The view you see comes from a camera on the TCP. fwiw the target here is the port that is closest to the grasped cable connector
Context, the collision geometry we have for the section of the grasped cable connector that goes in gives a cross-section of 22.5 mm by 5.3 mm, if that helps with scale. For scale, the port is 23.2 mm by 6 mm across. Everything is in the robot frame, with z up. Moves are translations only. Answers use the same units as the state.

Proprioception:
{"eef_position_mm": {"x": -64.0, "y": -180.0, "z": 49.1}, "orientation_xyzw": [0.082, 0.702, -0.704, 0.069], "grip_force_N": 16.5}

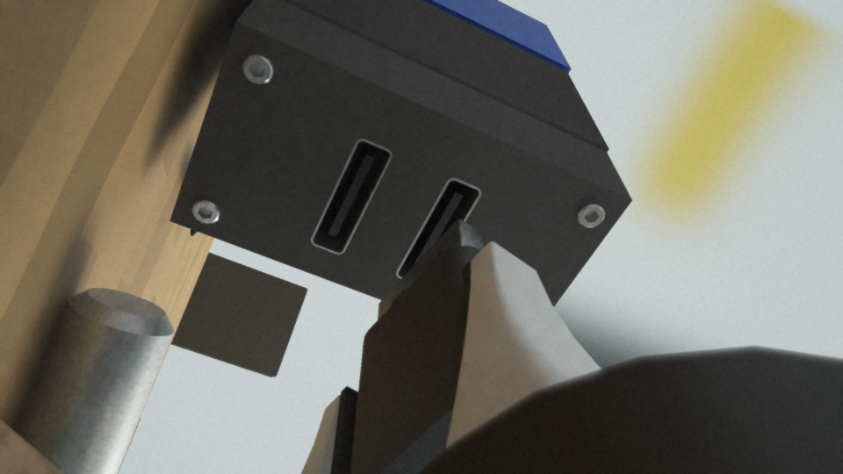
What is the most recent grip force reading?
16.5 N
